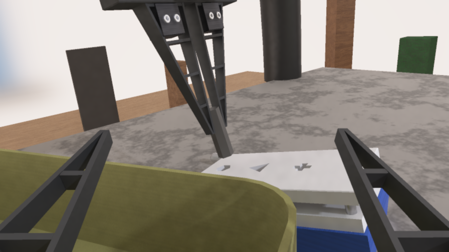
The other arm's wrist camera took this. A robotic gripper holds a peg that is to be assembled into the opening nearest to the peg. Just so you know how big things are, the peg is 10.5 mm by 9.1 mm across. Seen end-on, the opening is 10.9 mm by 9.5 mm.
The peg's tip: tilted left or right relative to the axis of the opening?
Right

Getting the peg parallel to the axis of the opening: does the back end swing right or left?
Right

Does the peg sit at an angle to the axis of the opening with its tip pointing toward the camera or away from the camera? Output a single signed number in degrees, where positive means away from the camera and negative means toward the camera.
4

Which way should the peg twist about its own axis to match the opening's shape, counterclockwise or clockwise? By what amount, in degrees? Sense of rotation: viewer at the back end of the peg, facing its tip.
Unclear from this view: probably between 1° clockwise and 28° counterclockwise. I'd look again from closer, or from another side.

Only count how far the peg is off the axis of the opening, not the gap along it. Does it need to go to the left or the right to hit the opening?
left

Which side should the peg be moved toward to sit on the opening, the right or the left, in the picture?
left

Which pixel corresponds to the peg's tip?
[226, 154]

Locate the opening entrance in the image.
[223, 168]

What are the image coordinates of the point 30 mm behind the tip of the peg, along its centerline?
[211, 112]

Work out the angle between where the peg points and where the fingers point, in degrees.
5°

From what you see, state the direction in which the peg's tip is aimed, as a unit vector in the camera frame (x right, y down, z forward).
[0.31, 0.91, 0.27]

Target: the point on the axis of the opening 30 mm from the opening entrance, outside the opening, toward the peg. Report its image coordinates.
[211, 125]

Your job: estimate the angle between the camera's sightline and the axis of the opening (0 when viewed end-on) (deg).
72°

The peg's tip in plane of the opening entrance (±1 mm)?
No

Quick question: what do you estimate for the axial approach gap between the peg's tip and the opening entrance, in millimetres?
9.2 mm

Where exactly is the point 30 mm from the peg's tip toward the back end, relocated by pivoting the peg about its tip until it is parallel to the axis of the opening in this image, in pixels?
[214, 110]

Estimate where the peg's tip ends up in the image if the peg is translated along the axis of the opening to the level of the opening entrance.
[229, 168]
